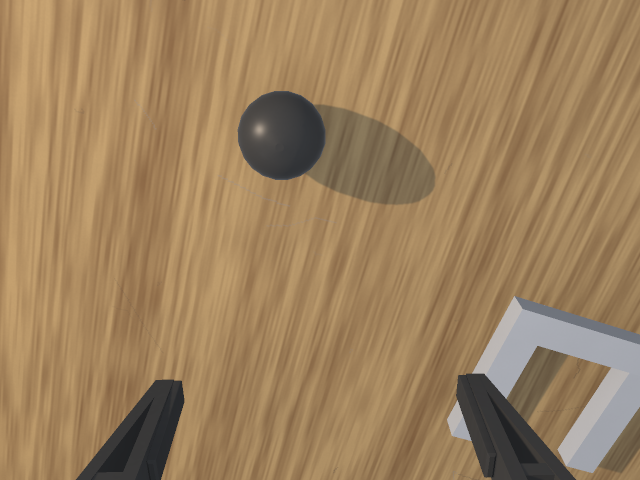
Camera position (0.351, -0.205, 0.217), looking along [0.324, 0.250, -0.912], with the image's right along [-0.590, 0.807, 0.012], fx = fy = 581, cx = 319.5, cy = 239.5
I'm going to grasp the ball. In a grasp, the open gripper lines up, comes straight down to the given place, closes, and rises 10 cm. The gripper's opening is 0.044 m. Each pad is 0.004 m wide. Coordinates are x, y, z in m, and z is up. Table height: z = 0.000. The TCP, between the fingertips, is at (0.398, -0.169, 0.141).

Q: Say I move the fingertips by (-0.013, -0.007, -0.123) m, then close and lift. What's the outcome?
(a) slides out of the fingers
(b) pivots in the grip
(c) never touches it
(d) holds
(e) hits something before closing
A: e

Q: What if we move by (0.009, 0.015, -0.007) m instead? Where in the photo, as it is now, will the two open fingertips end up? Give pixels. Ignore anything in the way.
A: (240, 436) and (479, 431)

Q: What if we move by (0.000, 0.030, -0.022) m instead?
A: (328, 389) and (539, 384)

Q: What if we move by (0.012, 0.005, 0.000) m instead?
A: (169, 449) and (428, 444)
